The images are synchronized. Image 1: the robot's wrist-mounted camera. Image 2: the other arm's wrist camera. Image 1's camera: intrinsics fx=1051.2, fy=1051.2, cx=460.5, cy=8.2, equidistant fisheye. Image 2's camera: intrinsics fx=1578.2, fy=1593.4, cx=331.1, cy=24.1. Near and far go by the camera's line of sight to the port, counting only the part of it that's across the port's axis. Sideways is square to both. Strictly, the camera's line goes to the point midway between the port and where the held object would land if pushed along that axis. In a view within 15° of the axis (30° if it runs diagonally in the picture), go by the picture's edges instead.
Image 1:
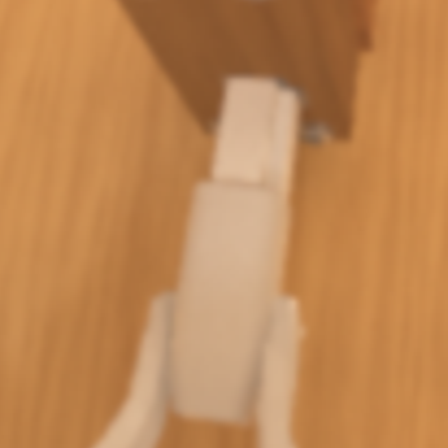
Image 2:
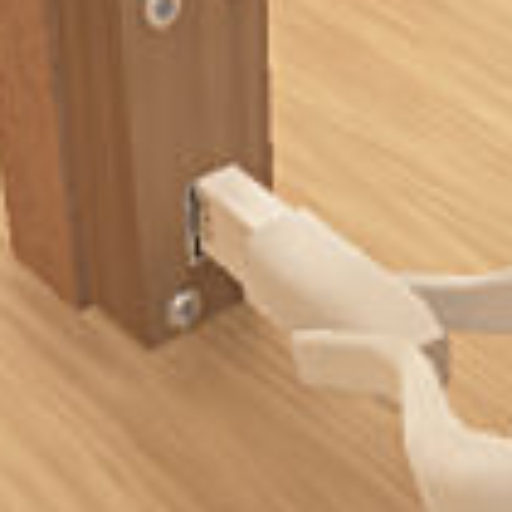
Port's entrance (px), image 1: [260, 95]
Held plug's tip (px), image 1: [260, 93]
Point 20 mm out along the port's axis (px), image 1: [245, 231]
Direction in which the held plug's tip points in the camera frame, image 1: [0.08, -0.89, 0.44]
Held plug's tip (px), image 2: [215, 204]
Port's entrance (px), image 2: [212, 214]
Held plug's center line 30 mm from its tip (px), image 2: [344, 310]
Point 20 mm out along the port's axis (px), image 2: [300, 280]
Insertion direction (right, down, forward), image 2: [-0.66, -0.37, 0.65]
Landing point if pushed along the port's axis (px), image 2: [213, 203]
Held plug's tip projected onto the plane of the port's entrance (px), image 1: [260, 91]
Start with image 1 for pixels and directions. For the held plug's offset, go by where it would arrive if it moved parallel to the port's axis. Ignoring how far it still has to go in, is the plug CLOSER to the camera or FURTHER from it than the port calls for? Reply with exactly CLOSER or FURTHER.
CLOSER
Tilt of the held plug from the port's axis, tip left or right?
Right
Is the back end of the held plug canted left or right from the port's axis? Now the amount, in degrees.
Left, 3 degrees
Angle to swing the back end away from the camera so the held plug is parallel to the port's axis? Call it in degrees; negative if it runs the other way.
-1
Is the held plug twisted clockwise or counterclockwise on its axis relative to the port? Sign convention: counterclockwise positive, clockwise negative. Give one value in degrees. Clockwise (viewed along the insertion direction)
0
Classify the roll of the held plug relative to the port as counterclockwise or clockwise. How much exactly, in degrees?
0 degrees
